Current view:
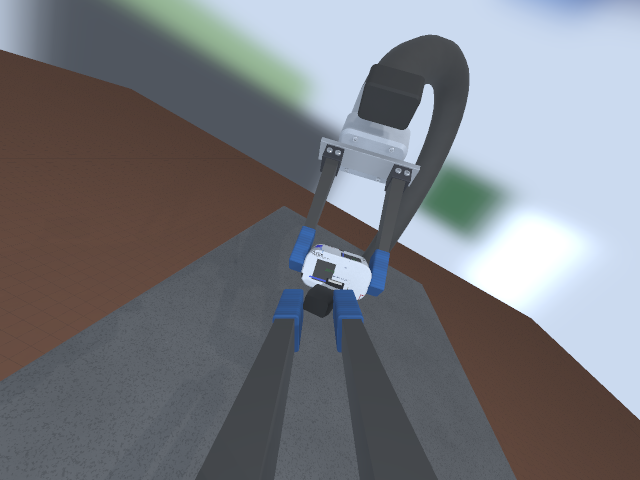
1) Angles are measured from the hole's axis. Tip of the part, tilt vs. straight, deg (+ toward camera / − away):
-2°
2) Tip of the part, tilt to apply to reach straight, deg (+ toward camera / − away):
2°
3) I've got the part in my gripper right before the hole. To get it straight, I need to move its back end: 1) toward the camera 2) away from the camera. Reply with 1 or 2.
2
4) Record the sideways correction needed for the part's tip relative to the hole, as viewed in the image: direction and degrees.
Left, 12°
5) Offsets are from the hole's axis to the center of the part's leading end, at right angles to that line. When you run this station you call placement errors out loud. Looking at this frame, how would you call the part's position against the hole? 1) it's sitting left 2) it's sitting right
1
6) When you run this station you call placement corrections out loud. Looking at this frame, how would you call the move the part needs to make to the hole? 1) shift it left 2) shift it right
2
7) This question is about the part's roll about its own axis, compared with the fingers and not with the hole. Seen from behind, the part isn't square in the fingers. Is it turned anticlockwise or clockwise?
clockwise
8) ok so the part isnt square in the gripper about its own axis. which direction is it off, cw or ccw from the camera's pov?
cw
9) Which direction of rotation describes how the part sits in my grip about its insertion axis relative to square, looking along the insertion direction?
Clockwise
